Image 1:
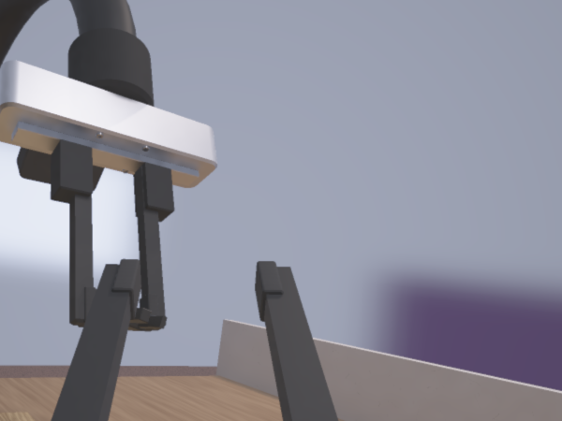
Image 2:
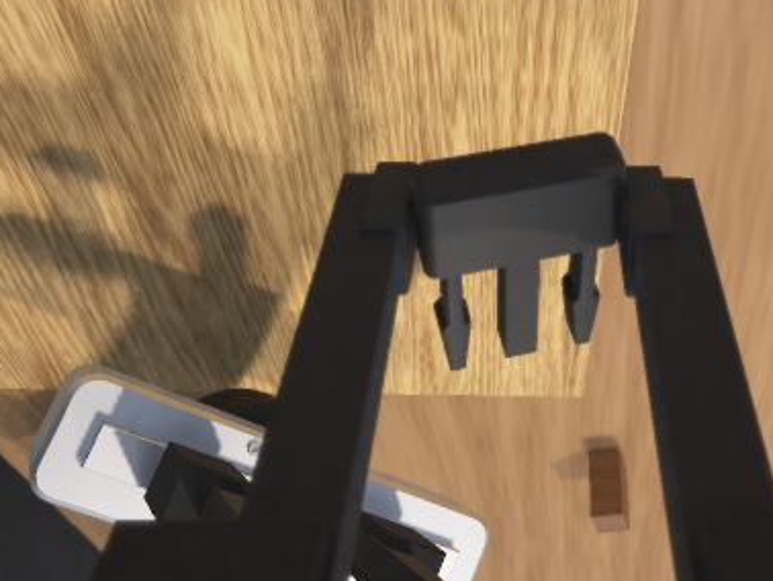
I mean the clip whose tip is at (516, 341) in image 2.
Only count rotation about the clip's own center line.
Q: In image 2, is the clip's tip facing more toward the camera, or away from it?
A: away

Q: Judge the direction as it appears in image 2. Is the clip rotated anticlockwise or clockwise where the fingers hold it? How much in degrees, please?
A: 15 degrees anticlockwise

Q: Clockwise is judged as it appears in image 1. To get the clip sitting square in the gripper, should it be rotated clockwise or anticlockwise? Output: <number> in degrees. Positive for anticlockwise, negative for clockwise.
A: 15
